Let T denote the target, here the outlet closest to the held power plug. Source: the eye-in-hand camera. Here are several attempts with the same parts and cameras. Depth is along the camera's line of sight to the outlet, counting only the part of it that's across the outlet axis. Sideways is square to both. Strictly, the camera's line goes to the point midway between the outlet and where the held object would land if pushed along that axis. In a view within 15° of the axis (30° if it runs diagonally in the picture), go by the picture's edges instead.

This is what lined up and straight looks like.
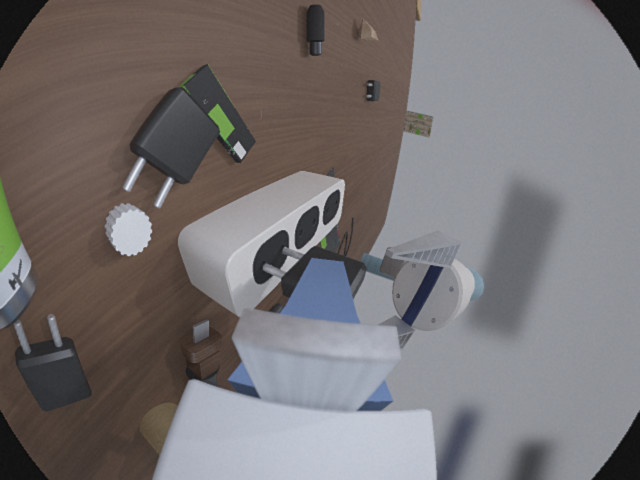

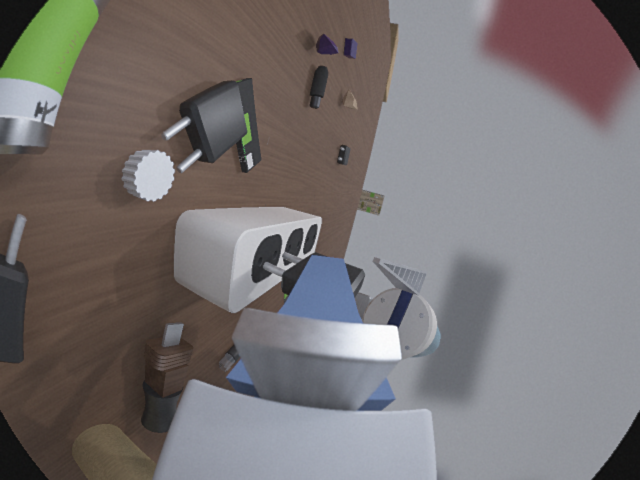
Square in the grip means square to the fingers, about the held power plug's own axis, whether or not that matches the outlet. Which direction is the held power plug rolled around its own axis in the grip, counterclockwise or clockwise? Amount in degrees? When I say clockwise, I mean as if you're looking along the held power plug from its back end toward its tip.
clockwise, 14.0°

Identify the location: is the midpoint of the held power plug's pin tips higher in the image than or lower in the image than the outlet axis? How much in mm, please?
higher, 0.4 mm

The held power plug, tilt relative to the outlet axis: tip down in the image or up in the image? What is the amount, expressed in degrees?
up, 3.4°
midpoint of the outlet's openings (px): x=268, y=258

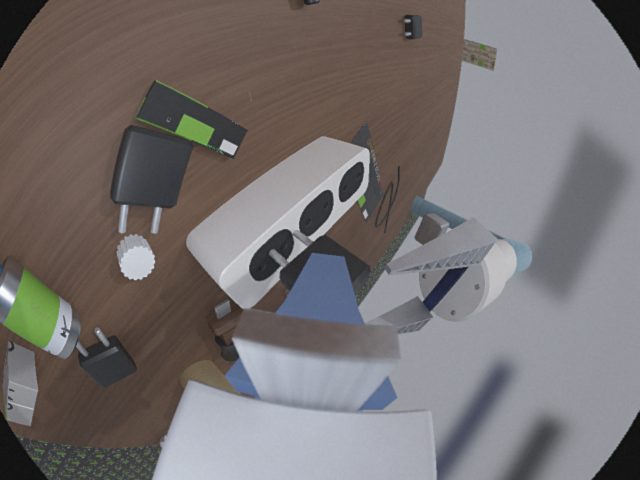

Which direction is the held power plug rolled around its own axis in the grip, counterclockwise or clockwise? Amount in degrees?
counterclockwise, 19.2°

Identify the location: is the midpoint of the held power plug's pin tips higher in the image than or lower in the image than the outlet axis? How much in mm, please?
higher, 10.4 mm

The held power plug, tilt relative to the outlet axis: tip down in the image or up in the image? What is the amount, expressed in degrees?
up, 4.9°
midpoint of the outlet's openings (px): x=273, y=255

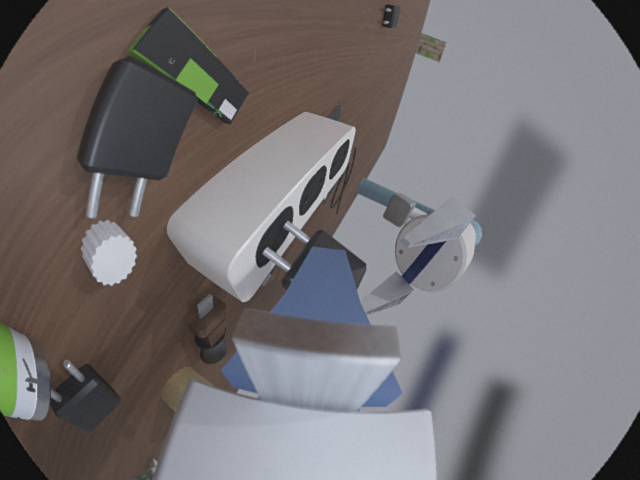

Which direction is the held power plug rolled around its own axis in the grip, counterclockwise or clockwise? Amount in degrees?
counterclockwise, 23.4°

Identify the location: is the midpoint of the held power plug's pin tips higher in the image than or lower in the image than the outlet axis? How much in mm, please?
higher, 0.2 mm

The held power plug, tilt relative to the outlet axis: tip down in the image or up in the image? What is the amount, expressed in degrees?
up, 9.8°
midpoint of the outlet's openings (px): x=276, y=237

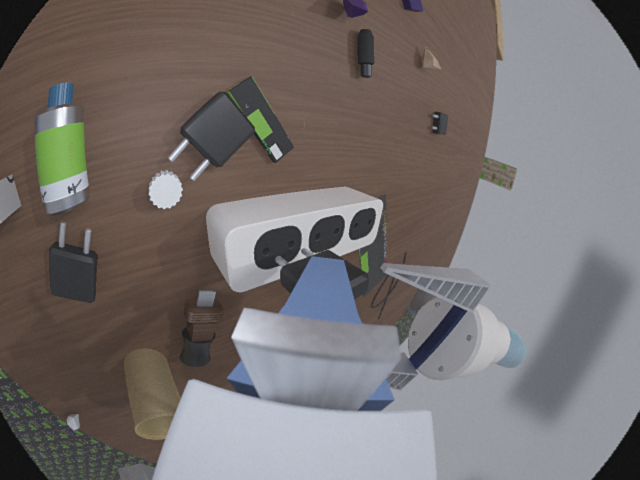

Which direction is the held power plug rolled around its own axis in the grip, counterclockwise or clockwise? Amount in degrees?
clockwise, 2.9°

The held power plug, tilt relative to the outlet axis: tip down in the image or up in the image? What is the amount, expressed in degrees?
down, 0.9°
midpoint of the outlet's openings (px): x=279, y=248

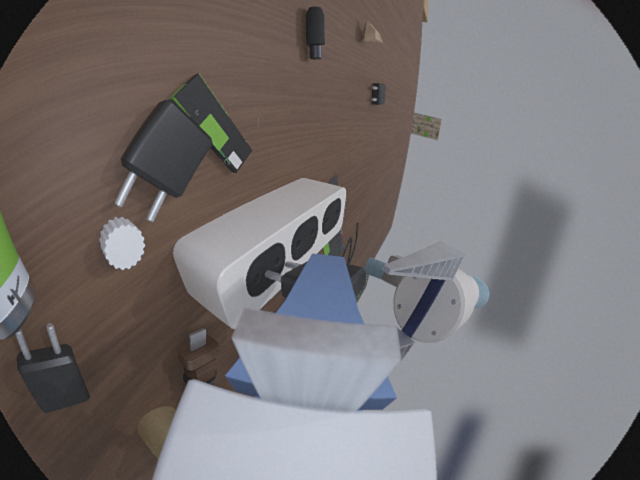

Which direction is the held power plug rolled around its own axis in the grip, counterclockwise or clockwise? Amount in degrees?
clockwise, 14.5°

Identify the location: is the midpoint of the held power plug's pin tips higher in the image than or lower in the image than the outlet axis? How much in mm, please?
higher, 3.3 mm

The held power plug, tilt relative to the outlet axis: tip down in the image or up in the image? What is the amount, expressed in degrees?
down, 7.1°
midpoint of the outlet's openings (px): x=267, y=270
